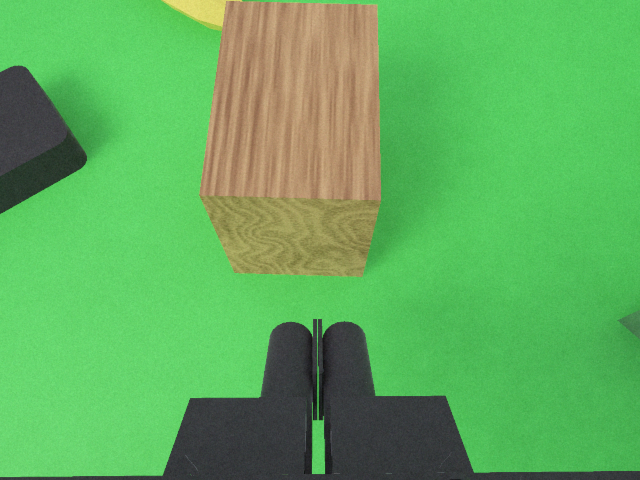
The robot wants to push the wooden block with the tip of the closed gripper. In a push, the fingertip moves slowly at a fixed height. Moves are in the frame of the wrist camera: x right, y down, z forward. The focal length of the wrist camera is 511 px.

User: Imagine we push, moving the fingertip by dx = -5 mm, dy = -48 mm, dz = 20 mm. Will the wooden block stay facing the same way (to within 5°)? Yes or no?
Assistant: Yes

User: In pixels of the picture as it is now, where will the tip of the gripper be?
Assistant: [299, 155]

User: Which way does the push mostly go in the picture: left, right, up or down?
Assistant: up

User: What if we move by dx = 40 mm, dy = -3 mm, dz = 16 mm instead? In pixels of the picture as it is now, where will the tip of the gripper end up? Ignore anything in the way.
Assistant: [466, 315]

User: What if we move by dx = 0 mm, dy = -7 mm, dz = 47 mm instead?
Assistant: [318, 291]
